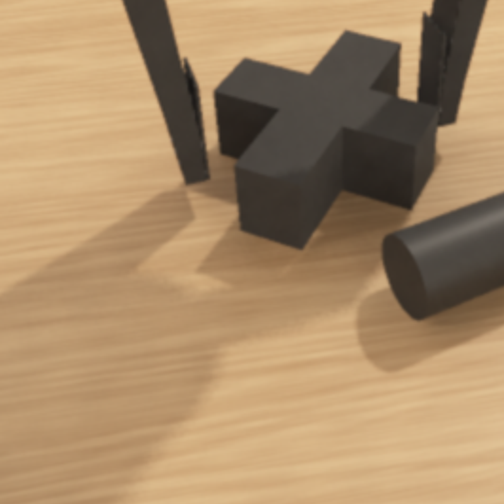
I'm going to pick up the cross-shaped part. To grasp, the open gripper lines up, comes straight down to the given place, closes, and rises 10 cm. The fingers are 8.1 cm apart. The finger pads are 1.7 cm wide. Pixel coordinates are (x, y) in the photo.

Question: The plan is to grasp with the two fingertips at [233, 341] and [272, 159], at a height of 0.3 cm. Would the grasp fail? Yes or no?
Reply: Yes
